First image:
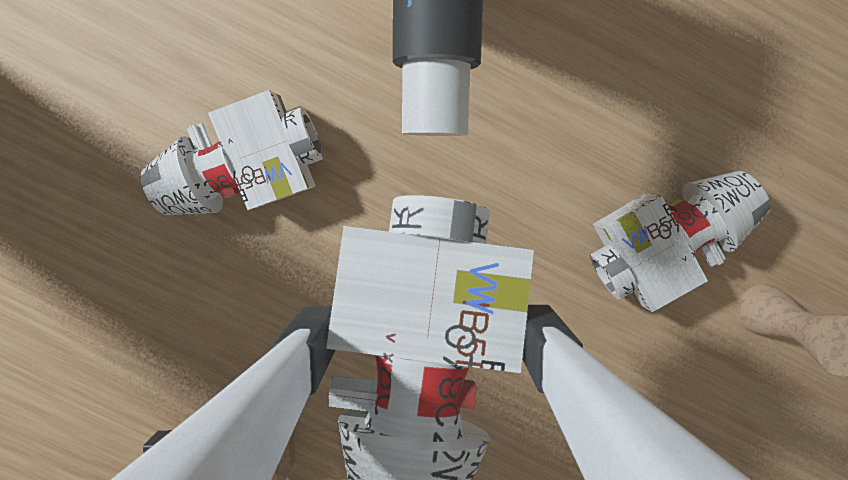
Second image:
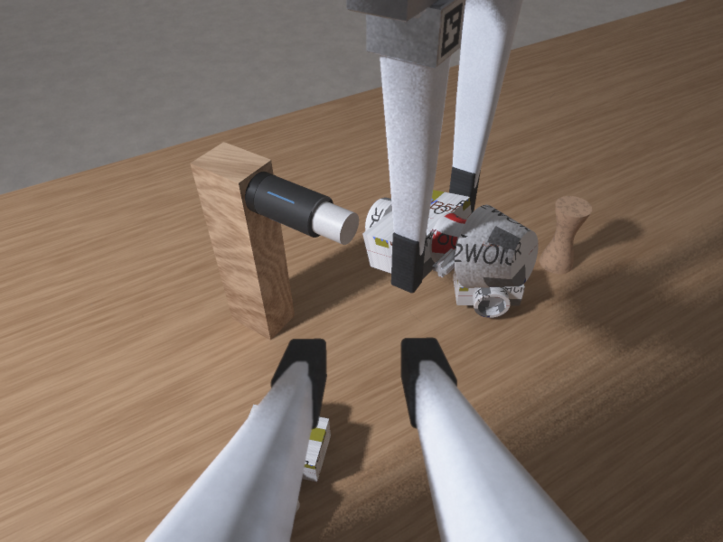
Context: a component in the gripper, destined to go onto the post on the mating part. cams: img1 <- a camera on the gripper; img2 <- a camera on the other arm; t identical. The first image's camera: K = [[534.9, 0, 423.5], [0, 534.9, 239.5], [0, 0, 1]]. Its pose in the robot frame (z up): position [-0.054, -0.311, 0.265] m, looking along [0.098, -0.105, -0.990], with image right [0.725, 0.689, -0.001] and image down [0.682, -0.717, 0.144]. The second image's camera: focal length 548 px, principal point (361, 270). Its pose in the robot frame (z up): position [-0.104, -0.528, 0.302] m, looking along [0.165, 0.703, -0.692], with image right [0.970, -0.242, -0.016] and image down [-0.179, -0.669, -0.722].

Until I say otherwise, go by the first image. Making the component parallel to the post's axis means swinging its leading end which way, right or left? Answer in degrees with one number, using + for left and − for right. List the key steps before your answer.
Leading end at (441, 205)
50 mm back along its center line: (417, 399)
If it were straight, that would be at (437, 386)
The difference has a component of 18.8 px left
At about 3.78 px/mm, that's 18.8 / 3.78 = 5.0 mm
Its rear end leans asin(5.0 / 50) = 6° that way, so its leading end points right
Answer: 6

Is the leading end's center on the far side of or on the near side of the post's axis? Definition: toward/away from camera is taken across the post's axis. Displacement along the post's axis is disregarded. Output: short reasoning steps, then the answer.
The first image: leading end at (441, 205), post at (435, 134)
The second image: leading end at (381, 222), post at (349, 228)
Let g be the gap along the axis, d the offset away from the first image's camera, and s the offset to the right in the first image
s ≈ 2.2 mm
In the first image it looks 18.3 mm out along the axis: 1.0 g + 0.05 d = 18.3
In the second image it looks -9.5 mm across the axis (down is positive): 0.68 d - 0.73 s = -9.5
Solving: g = 18.9 mm, d = -11.6 mm
Answer: Near side

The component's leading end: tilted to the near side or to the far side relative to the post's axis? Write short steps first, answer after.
If it were straight, the component would be seen about 95° from end-on
It's seen about 81° from end-on
Its rear end leans 95 - 81 = 14° to the near side, so its leading end points to the far side
Answer: Far side
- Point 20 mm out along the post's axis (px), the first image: (433, 205)
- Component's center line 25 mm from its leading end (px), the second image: (420, 232)
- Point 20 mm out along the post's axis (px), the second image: (380, 241)
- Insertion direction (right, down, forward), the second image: [-0.83, -0.37, 0.41]
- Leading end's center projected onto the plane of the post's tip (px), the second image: (350, 210)
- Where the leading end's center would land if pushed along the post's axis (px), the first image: (443, 132)
